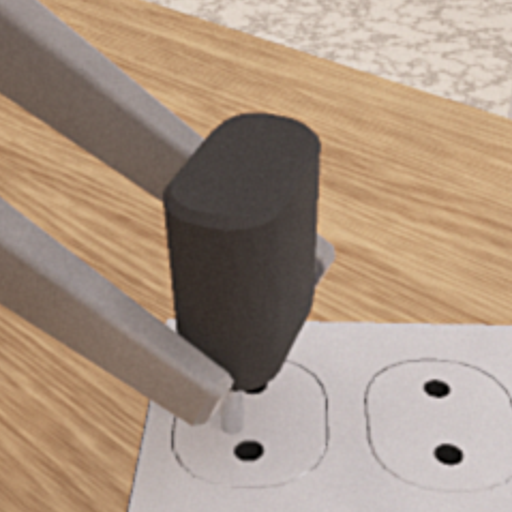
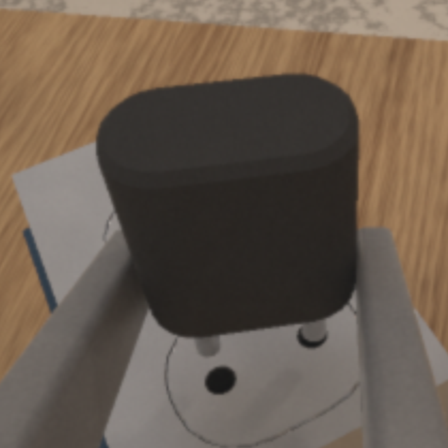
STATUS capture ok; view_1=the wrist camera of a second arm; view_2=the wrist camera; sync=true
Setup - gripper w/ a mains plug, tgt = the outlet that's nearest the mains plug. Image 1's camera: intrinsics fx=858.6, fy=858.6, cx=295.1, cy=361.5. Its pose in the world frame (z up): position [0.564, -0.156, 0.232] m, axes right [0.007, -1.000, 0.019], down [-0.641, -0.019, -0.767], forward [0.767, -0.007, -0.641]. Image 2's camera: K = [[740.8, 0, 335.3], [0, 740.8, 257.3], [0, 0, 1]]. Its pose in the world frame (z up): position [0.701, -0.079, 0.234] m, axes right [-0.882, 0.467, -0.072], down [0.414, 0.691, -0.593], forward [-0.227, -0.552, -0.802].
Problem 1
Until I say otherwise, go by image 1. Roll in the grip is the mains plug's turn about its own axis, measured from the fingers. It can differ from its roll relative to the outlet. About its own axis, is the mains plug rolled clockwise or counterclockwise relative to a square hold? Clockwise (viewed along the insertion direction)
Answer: Counterclockwise
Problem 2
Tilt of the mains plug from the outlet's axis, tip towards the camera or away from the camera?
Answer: Away
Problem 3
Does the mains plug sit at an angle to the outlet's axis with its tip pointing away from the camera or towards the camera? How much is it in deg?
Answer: Away, 4.3°
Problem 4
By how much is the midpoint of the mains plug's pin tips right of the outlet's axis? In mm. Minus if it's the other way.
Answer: 0
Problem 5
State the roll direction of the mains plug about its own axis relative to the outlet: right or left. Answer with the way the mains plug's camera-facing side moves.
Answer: Left
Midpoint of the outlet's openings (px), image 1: [251, 416]
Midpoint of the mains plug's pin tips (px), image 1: [250, 393]
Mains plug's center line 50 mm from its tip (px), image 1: [245, 169]
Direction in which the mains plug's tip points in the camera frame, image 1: [-0.02, 0.72, 0.70]
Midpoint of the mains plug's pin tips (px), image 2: [262, 340]
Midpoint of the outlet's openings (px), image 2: [267, 357]
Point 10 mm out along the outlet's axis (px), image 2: [258, 329]
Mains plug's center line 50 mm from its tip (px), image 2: [229, 130]
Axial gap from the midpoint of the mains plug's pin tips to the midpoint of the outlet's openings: 6 mm
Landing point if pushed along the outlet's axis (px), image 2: [267, 357]
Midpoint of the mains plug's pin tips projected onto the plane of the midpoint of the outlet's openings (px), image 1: [251, 416]
